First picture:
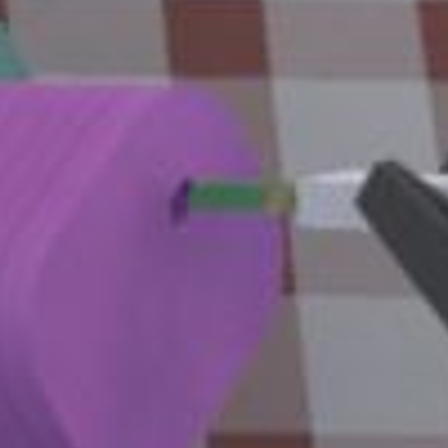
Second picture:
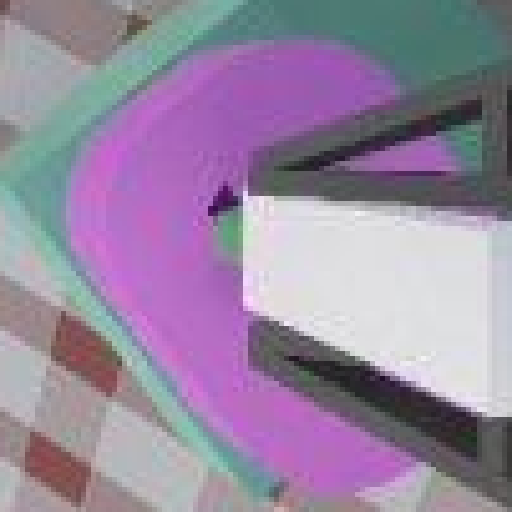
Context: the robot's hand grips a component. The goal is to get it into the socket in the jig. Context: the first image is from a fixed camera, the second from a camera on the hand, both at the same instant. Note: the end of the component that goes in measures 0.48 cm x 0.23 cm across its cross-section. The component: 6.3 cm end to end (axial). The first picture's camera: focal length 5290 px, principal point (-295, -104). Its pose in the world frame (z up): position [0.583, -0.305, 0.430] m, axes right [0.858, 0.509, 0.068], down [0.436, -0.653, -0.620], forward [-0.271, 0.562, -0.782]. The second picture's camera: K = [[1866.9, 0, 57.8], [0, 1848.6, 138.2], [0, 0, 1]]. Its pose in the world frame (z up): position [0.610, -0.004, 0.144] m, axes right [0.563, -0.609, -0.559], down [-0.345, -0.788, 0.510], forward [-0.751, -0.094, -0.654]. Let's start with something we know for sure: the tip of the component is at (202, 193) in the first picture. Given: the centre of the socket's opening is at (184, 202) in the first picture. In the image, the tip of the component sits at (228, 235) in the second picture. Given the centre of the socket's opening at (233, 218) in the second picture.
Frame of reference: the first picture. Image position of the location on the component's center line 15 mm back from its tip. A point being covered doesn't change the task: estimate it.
(338, 199)
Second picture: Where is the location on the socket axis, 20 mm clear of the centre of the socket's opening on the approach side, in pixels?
(297, 235)
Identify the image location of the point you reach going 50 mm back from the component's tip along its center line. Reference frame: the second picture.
(441, 297)
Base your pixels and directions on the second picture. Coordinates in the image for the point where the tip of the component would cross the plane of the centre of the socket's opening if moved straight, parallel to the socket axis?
(220, 232)
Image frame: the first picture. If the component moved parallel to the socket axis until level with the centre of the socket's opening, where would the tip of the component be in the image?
(176, 192)
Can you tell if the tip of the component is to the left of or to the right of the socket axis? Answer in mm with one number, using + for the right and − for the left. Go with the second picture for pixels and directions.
-1
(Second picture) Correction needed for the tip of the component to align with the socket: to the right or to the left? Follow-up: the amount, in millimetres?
Right, 1 mm
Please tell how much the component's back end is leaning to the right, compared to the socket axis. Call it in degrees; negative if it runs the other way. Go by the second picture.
0
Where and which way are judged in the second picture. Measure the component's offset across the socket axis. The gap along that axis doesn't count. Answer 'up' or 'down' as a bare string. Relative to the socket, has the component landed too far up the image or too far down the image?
down
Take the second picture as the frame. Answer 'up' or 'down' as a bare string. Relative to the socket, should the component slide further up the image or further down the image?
up
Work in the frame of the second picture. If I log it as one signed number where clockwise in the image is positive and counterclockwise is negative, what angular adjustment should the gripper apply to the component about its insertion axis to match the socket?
-38°
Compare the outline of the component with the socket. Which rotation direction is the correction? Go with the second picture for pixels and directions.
Counterclockwise
